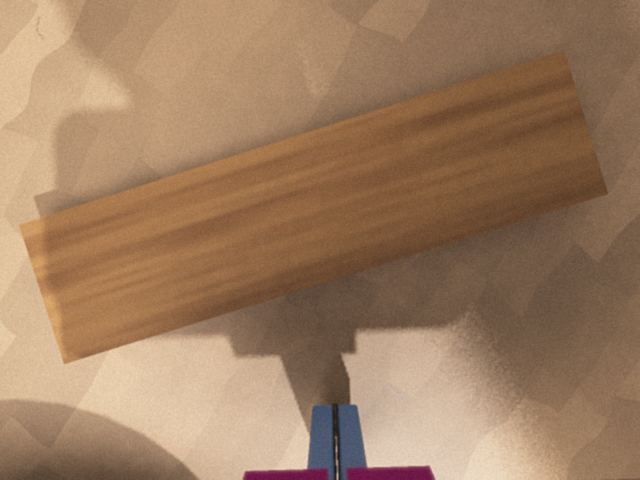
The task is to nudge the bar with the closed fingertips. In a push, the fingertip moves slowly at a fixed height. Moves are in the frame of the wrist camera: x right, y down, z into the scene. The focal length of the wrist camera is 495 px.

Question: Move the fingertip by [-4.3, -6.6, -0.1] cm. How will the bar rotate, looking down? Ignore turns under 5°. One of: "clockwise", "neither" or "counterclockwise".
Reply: clockwise
